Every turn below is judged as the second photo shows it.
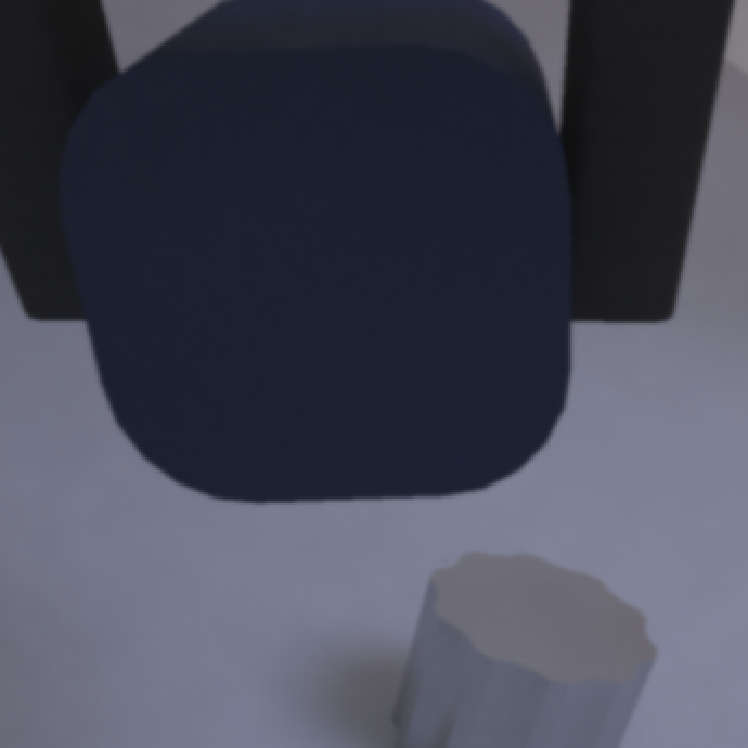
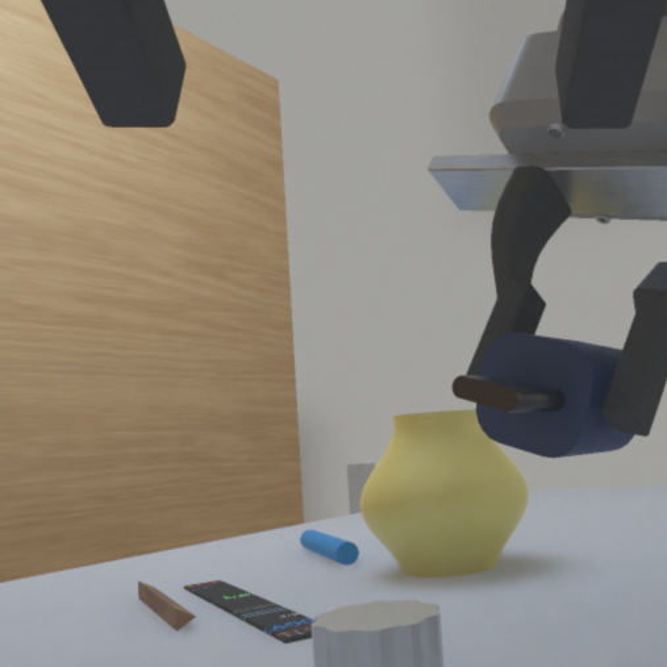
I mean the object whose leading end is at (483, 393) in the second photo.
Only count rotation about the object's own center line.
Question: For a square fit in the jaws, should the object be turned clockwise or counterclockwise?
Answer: counterclockwise
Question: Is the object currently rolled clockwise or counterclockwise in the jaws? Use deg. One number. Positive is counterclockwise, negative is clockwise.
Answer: -3
